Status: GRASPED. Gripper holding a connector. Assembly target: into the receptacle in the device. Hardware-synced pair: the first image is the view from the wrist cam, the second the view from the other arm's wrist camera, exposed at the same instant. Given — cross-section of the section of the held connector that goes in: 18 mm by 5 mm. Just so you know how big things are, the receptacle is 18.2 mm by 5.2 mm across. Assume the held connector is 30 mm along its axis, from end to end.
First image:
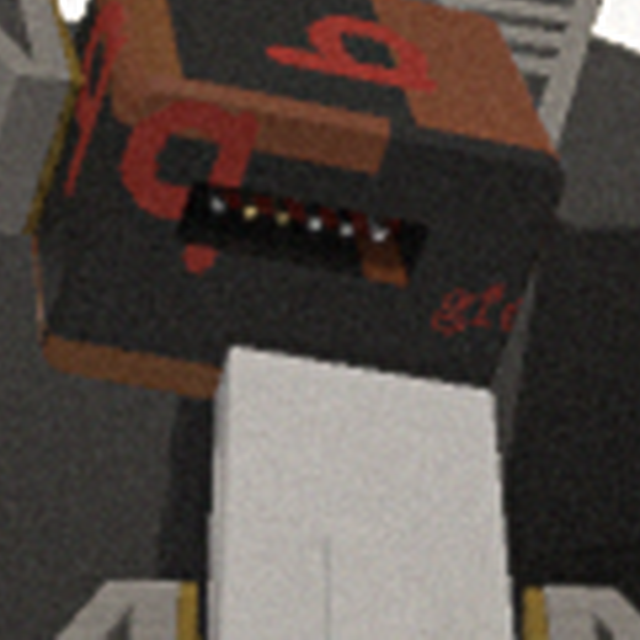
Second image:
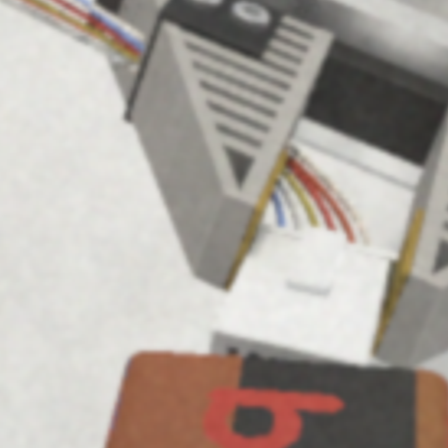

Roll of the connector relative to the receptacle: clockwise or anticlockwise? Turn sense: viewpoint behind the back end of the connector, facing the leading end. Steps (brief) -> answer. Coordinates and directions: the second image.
Across its leading end, its midline runs from (208, 347) to (362, 384)
Matched to the receptacle, that would run from (208, 355) to (362, 376)
So it's rolled about 6° anticlockwise
Answer: anticlockwise

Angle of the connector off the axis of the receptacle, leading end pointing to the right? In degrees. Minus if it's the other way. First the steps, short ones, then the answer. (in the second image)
Leading end at (284, 365)
20 mm back along its center line: (311, 288)
If it were straight, that would be at (295, 258)
The difference has a component of 18.7 px to the right
At about 7.86 px/mm, that's 18.7 / 7.86 = 2.4 mm
Its back end leans asin(2.4 / 20) = 7° that way, so its leading end points to the left
Answer: -7

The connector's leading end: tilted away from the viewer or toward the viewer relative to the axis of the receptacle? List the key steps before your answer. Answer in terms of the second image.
Leading end at (284, 365)
20 mm back along its center line: (311, 288)
If it were straight, that would be at (295, 258)
The difference has a component of 25.6 px away from the viewer
At about 6.5 px/mm, that's 25.6 / 6.5 = 3.9 mm
Its back end leans asin(3.9 / 20) = 11° that way, so its leading end points toward the viewer
Answer: toward

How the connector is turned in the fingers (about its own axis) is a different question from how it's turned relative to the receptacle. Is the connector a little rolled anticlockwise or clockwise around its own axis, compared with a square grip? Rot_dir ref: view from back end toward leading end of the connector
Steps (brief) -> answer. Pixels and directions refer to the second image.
Across its leading end, its midline runs from (208, 347) to (362, 384)
Square in the fingers, that would run from (212, 332) to (357, 398)
So it's rolled about 12° clockwise
Answer: clockwise

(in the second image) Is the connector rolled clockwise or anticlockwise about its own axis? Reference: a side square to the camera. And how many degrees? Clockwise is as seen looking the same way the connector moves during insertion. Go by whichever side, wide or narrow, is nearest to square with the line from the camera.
clockwise, 9°

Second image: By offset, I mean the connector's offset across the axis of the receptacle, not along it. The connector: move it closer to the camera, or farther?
Closer
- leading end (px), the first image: (354, 392)
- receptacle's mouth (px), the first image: (302, 233)
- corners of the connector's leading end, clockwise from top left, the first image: (230, 343), (493, 388), (475, 440), (215, 396)
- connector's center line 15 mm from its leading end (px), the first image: (358, 591)
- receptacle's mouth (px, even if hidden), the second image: (298, 430)
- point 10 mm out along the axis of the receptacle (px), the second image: (303, 365)
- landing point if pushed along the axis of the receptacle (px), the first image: (321, 270)
